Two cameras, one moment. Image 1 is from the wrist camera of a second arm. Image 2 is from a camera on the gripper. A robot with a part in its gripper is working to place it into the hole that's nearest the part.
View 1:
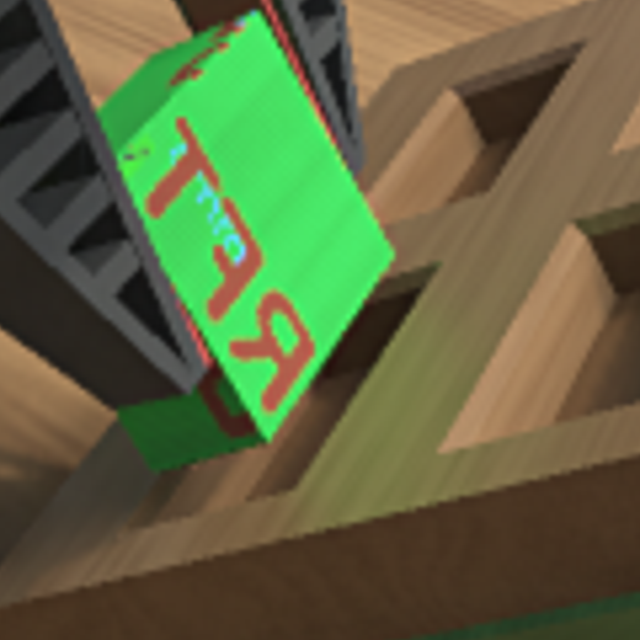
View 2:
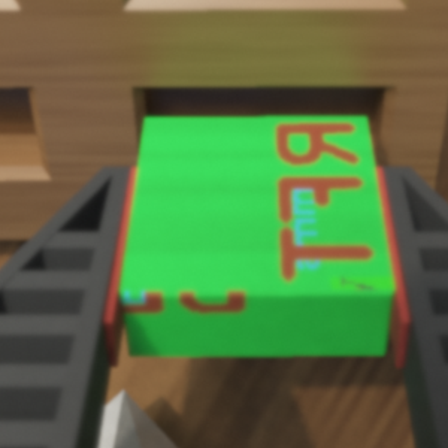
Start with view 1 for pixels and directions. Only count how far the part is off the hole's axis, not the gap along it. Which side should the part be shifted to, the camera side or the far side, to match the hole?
The camera side, 0.9 mm.

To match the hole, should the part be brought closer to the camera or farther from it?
Closer
